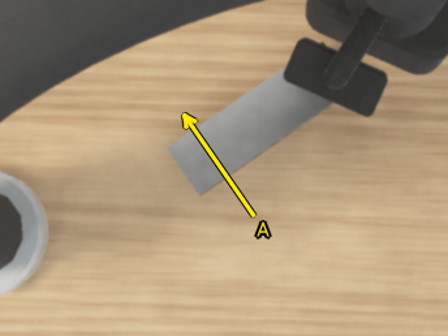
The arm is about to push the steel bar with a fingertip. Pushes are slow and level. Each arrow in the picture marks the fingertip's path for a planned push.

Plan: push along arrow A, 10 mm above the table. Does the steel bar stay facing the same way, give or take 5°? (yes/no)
no
